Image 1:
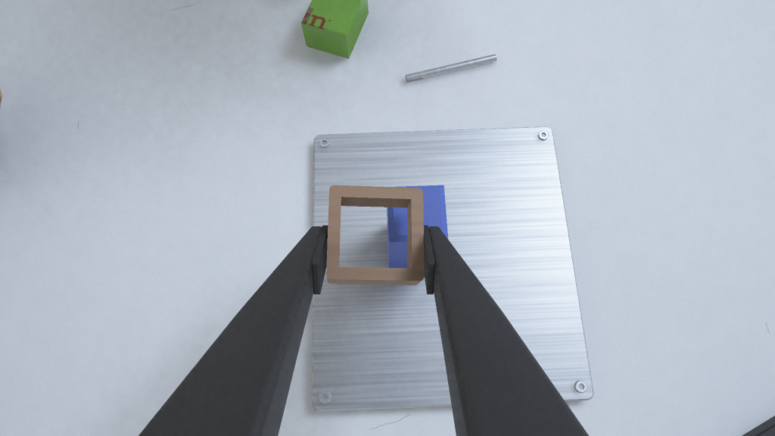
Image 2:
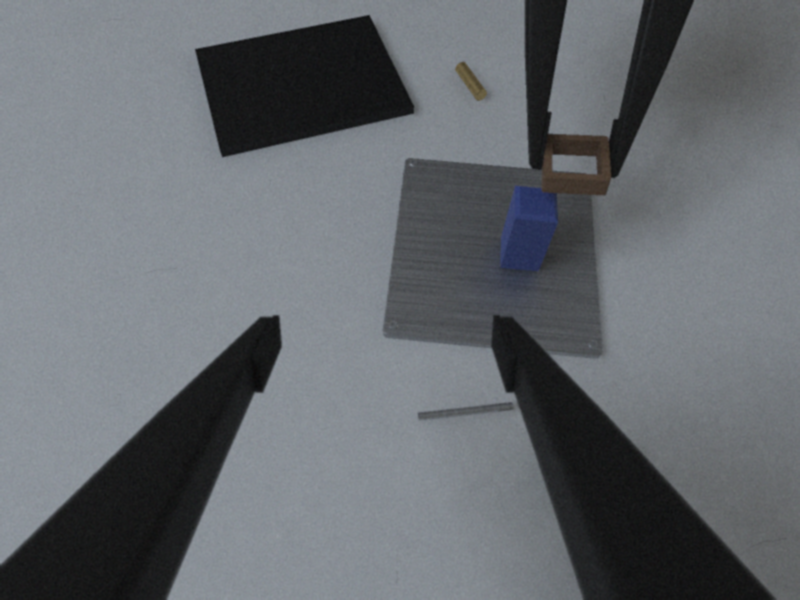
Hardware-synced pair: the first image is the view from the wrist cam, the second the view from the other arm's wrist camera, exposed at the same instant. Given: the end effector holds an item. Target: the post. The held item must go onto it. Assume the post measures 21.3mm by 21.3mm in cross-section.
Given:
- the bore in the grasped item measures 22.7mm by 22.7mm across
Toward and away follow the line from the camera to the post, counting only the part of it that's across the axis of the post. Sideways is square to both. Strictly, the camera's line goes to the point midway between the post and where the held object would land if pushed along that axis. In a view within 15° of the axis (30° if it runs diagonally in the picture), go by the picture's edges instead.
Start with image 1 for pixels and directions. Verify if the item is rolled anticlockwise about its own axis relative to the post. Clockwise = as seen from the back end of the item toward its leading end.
No
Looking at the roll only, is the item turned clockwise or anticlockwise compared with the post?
Clockwise
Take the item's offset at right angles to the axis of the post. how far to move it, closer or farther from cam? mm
farther, 14.1 mm
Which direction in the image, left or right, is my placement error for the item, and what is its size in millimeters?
Left, 14.6 mm
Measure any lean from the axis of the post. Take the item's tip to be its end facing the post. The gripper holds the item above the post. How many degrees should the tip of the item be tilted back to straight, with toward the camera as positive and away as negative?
+2°
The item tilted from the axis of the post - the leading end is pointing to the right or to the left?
Left
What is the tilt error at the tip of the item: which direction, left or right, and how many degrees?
Left, 6°
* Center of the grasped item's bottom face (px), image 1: (373, 239)
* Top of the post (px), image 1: (417, 211)
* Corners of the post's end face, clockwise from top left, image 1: (392, 189), (439, 188), (443, 233), (394, 235)
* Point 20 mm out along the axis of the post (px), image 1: (420, 191)
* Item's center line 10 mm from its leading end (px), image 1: (376, 232)
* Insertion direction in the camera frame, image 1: [0.00, 0.32, 0.95]
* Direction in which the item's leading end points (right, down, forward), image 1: [-0.10, 0.27, 0.96]
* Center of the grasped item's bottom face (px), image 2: (573, 171)
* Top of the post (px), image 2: (537, 201)
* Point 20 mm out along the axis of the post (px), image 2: (546, 173)
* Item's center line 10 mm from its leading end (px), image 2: (576, 156)
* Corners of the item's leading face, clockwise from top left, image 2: (542, 148), (603, 151), (606, 196), (541, 192)
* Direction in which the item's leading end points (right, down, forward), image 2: [0.08, 0.55, 0.83]
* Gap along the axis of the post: 9.7 mm
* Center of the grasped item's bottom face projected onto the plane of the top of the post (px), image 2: (568, 184)
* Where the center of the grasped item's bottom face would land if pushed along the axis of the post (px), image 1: (374, 246)
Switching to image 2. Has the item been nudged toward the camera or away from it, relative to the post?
Away from it
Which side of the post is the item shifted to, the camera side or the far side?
The far side, 16.6 mm.
